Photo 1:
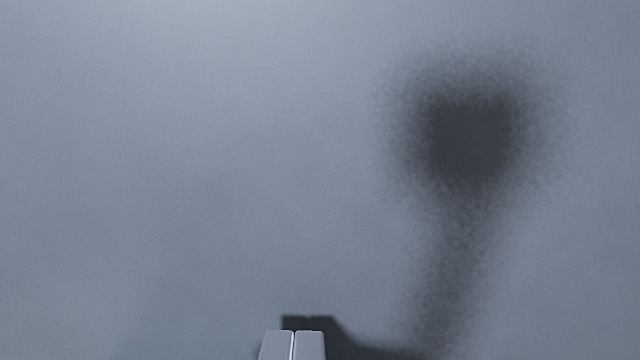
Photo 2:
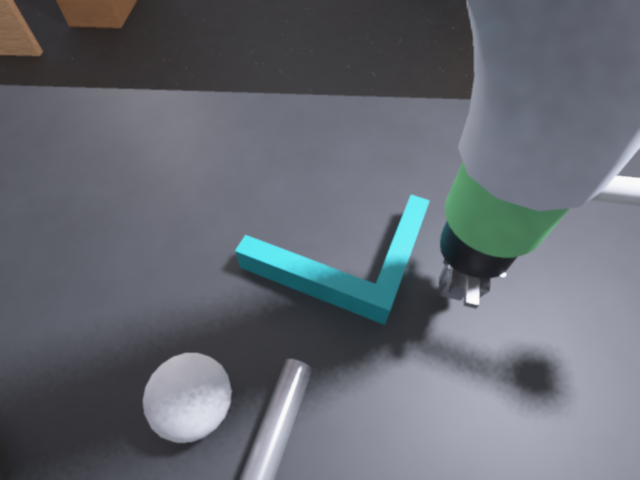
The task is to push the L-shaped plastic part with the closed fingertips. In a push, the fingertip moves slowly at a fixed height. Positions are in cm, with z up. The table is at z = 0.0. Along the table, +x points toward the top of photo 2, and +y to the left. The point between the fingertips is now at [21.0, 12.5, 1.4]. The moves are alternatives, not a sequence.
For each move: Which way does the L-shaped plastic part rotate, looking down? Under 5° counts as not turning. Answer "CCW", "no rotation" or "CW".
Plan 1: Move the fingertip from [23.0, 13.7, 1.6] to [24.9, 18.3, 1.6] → CCW
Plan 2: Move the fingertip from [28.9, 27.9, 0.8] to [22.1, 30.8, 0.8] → CCW
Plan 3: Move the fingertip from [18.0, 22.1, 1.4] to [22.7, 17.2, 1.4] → CCW
